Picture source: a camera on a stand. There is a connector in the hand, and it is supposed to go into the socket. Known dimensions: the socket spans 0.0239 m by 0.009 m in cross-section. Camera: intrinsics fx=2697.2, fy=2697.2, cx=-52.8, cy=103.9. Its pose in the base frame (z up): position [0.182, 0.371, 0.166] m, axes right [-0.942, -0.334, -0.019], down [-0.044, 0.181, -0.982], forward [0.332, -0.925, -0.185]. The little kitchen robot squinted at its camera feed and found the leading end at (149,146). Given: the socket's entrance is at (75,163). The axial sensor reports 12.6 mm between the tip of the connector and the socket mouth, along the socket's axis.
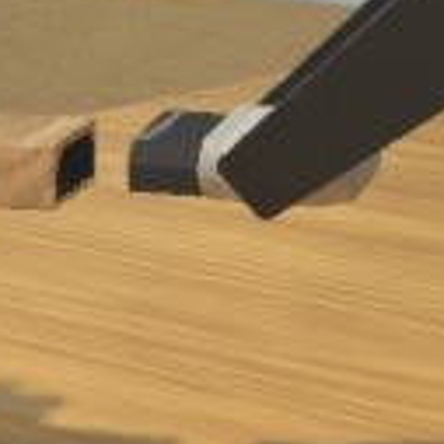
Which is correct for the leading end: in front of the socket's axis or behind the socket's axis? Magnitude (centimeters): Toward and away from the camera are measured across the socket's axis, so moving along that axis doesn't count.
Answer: Hard to tell from this view: somewhere between 0.10 cm in front and 0.90 cm behind. A closer look or another angle would help.
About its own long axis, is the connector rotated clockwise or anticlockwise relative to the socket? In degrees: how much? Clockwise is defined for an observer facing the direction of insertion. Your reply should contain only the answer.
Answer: 8 degrees anticlockwise
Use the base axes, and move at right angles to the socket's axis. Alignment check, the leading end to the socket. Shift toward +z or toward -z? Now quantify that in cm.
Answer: 0.27 cm -z
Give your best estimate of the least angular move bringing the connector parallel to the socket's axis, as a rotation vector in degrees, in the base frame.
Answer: [0, 0, 5]
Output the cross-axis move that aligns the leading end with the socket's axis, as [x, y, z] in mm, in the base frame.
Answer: [0.0, 5.0, -2.7]
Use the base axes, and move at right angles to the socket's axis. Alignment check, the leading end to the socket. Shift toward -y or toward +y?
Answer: +y
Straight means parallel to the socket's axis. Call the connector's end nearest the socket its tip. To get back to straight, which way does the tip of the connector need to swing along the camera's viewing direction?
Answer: Toward the camera
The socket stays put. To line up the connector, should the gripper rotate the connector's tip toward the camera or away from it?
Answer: Rotate the tip 5° toward the camera.
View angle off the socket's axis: 73 degrees
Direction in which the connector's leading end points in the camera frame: [-0.91, -0.06, 0.42]
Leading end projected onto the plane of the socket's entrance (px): (83,143)
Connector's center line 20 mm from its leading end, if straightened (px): (256,152)
